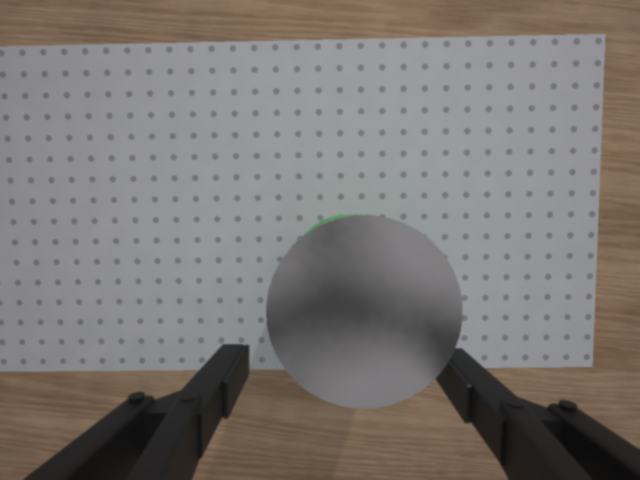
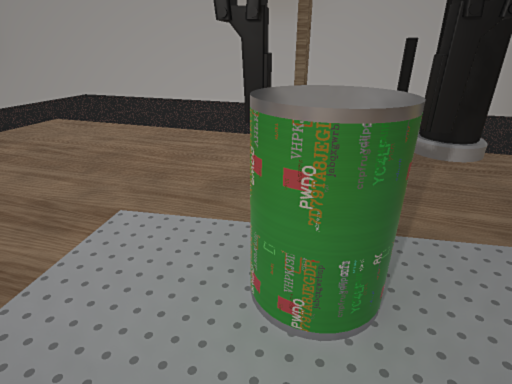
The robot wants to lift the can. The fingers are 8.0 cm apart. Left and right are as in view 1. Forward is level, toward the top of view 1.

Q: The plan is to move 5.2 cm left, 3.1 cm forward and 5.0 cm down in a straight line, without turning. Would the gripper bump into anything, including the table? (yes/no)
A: yes
